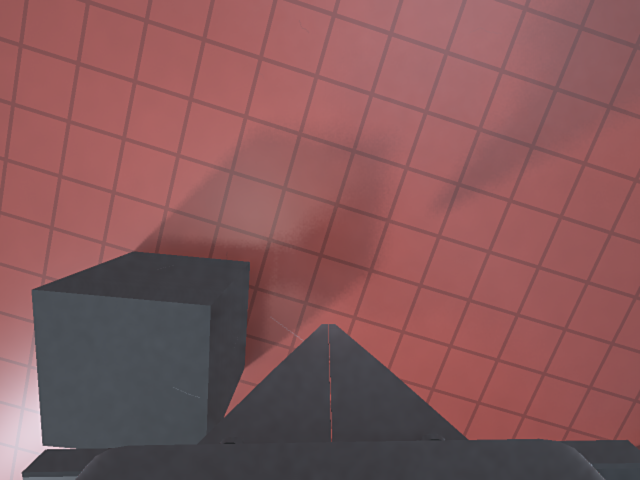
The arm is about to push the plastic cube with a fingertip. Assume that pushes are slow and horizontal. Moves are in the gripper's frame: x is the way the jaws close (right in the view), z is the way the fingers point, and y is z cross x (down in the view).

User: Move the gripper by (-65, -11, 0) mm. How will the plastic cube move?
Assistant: It slides, and turns counterclockwise by about 30° (seen from above).
